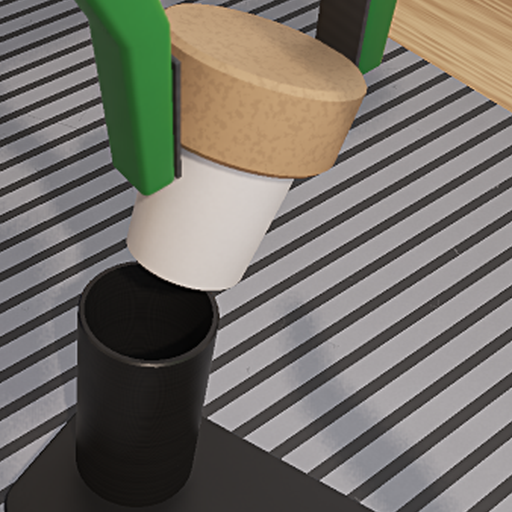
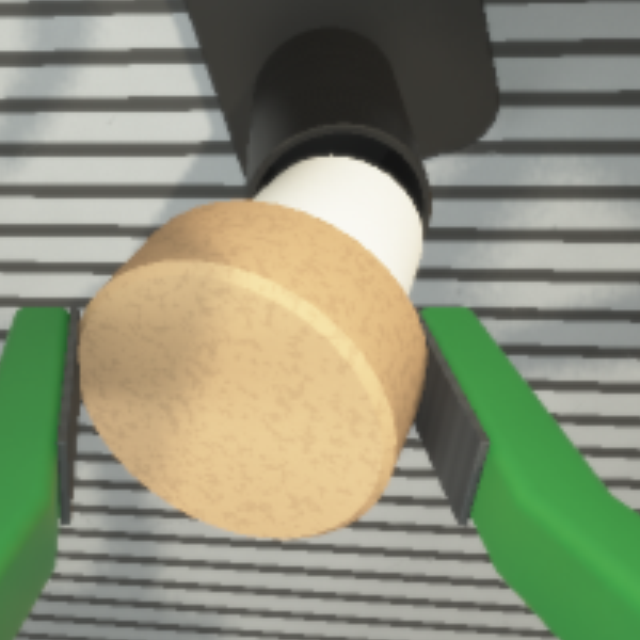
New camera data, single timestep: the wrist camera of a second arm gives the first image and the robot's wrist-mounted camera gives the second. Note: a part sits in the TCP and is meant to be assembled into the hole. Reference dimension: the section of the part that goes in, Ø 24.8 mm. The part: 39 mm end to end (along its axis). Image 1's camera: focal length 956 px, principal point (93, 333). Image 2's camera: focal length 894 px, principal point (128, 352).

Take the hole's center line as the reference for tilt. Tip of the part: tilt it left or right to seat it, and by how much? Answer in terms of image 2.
Left by 20°
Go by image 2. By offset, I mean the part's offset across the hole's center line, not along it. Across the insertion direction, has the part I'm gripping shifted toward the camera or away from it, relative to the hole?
It has shifted toward the camera.
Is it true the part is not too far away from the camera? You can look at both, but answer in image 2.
Yes
